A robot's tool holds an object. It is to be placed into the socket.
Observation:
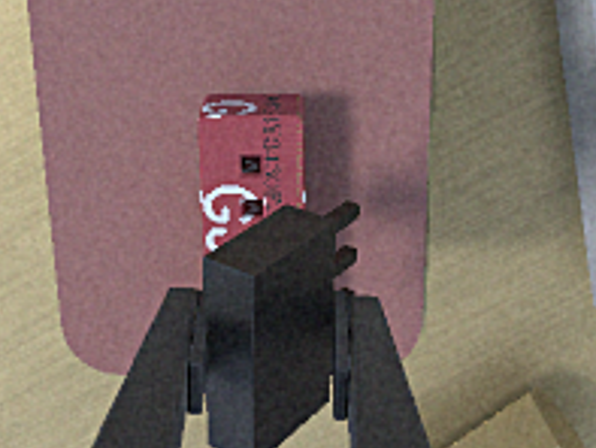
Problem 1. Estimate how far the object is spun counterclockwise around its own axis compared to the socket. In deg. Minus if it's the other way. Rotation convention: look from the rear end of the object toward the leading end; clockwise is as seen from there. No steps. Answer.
-3

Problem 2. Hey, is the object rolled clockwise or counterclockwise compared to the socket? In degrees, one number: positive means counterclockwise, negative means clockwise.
-3

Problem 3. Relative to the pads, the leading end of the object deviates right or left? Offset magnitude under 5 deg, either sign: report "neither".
right

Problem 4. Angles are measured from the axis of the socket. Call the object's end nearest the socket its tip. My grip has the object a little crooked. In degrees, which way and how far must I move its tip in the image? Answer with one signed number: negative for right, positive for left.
34°

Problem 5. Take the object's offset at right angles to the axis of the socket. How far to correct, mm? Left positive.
16.5 mm

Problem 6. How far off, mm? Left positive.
-16.5 mm

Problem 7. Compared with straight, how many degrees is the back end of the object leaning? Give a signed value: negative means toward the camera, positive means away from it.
+5°

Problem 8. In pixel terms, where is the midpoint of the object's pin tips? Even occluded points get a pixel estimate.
(350, 274)

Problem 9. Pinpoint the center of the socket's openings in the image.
(253, 230)

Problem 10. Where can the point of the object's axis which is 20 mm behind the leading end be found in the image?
(278, 328)

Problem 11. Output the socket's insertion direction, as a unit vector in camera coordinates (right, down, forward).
[-0.02, -0.41, 0.91]

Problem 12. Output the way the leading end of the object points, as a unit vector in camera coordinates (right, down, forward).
[0.55, -0.39, 0.74]

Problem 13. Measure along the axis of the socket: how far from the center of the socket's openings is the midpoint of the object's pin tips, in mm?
17.3 mm

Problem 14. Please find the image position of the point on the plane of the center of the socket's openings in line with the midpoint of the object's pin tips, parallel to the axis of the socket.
(347, 232)

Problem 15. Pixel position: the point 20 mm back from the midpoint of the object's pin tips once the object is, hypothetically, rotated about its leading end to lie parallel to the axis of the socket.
(354, 332)
